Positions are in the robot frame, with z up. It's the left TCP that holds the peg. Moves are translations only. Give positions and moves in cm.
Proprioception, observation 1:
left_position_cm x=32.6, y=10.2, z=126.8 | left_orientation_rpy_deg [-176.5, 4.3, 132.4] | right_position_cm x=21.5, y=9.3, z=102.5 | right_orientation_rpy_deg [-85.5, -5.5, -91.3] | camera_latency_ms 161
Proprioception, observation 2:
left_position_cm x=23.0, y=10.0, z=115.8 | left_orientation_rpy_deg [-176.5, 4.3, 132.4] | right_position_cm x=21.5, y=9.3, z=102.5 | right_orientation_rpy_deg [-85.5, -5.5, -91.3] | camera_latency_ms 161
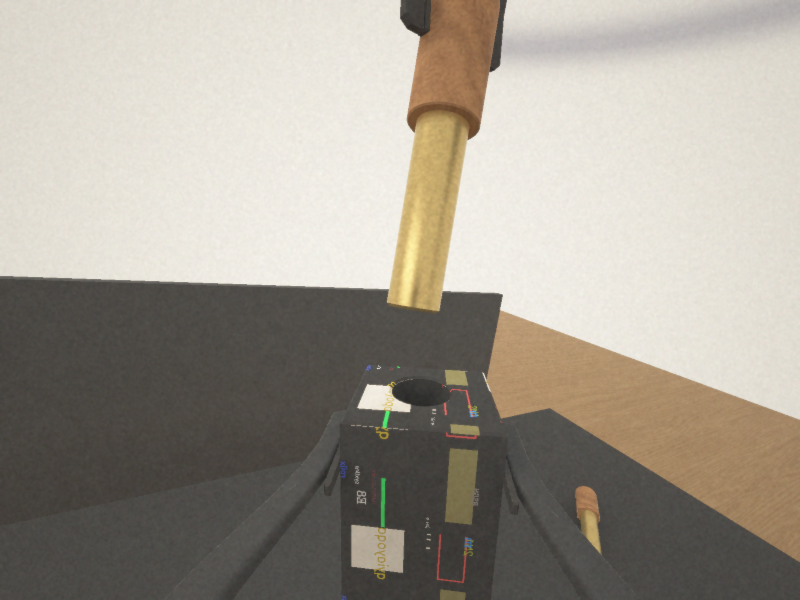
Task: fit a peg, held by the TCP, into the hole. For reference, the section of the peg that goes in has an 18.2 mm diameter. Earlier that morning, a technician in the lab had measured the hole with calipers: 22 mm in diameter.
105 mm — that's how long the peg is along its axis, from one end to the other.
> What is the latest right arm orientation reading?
[-85.5, -5.5, -91.3]
